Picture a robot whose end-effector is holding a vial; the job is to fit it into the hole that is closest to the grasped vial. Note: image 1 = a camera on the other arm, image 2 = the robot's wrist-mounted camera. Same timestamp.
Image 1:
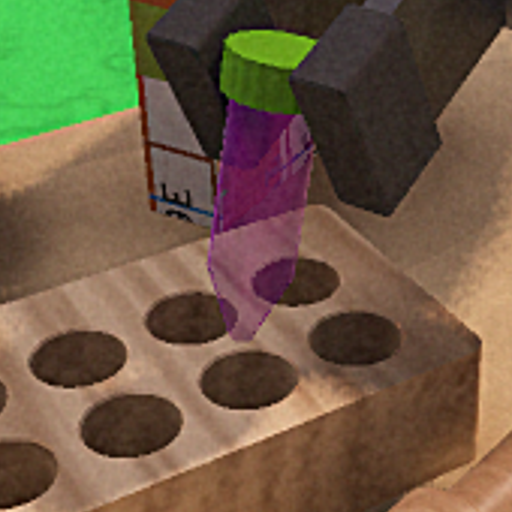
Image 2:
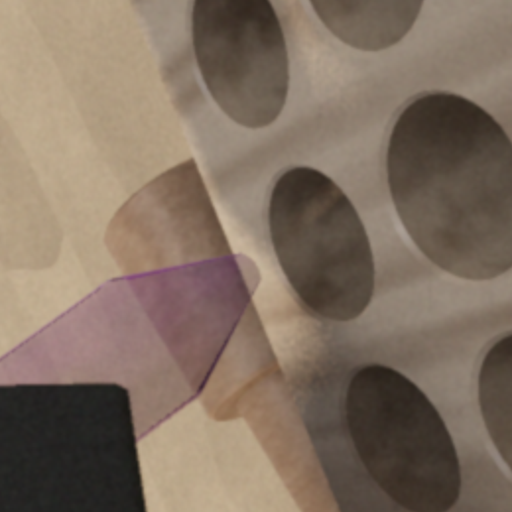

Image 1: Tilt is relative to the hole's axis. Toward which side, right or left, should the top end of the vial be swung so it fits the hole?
left
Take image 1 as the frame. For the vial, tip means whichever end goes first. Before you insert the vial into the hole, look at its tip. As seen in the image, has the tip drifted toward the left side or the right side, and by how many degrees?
The left side, 11 degrees
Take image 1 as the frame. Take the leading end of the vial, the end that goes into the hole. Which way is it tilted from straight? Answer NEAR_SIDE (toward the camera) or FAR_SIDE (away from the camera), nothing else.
NEAR_SIDE
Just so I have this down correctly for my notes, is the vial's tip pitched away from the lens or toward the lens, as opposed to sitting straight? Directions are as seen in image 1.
Toward
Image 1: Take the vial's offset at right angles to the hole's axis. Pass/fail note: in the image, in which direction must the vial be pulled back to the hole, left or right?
Right
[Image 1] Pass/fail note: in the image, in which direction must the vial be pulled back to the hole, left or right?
Right
